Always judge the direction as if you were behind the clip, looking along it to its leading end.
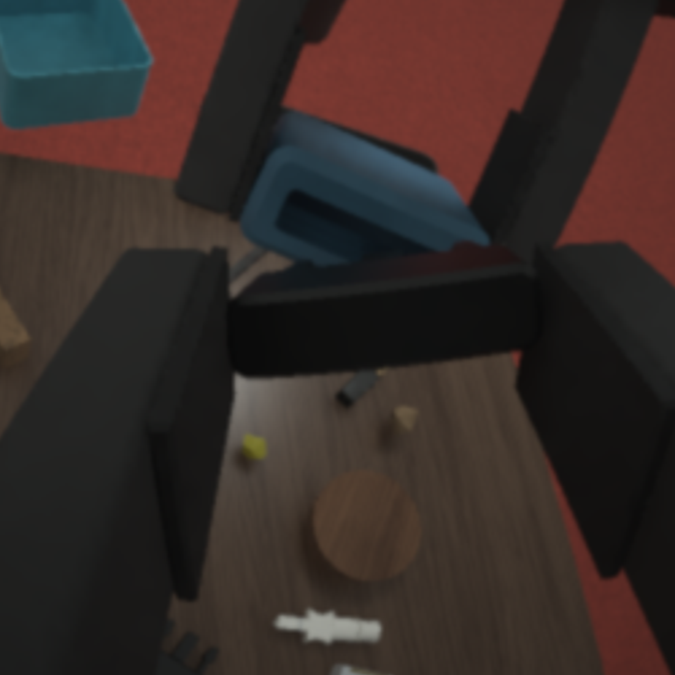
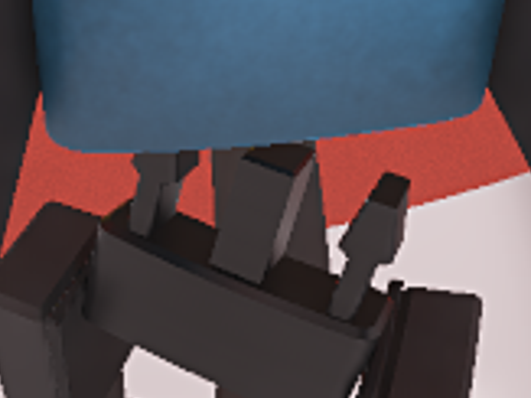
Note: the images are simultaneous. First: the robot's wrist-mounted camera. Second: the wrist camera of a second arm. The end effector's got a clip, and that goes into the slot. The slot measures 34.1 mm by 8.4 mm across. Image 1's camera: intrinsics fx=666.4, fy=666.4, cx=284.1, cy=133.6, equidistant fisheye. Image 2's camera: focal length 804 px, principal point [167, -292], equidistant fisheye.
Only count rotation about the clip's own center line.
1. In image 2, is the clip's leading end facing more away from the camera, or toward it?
Toward
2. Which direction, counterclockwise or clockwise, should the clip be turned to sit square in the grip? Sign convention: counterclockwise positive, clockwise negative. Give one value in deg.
-7
